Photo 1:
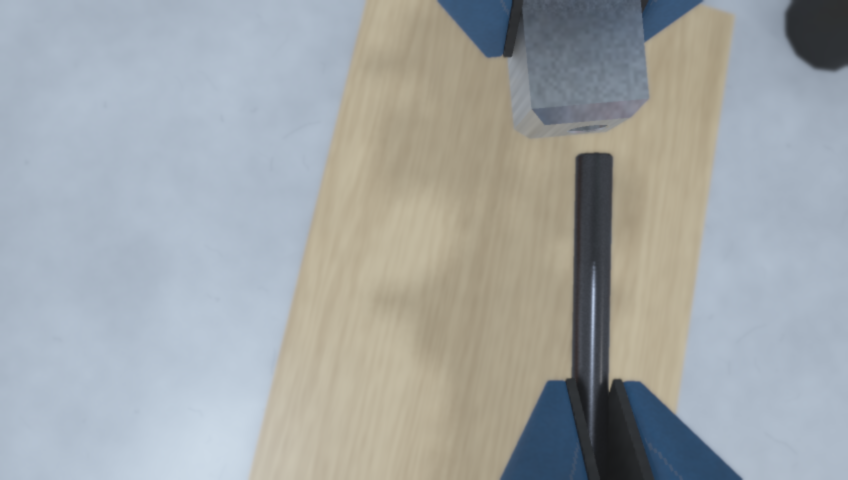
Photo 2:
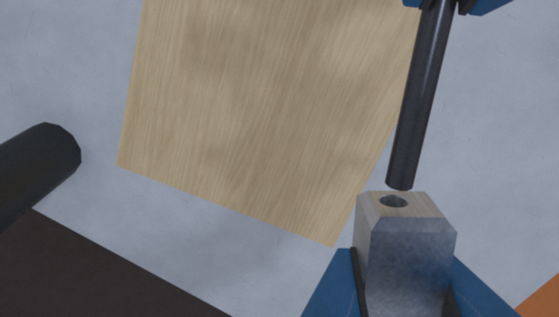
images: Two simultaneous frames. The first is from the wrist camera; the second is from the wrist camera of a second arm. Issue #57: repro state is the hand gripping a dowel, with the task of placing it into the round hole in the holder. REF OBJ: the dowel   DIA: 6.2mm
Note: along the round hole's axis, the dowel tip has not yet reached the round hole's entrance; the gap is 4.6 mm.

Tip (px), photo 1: (594, 154)
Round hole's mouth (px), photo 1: (588, 129)
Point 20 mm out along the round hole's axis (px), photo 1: (598, 245)
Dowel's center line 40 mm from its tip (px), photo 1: (589, 391)
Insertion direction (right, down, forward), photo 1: [-0.09, -1.00, 0.00]
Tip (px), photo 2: (398, 186)
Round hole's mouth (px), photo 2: (393, 200)
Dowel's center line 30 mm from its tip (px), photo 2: (429, 50)
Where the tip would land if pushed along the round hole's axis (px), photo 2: (395, 204)
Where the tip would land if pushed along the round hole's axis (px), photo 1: (591, 126)

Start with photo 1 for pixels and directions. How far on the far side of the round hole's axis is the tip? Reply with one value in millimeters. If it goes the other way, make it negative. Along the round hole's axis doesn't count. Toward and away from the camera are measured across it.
-2.1

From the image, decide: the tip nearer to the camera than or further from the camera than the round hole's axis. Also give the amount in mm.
Nearer, 2.1 mm

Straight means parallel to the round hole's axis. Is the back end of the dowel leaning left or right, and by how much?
Left, 6°

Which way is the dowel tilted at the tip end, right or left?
Right
